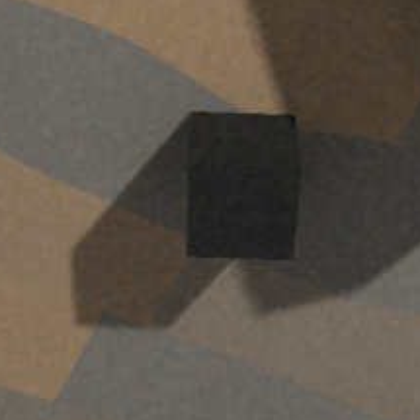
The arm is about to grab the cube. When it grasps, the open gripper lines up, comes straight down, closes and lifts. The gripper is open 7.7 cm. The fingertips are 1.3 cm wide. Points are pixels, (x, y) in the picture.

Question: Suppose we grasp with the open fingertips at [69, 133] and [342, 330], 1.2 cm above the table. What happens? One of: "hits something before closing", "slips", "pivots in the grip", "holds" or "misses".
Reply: slips
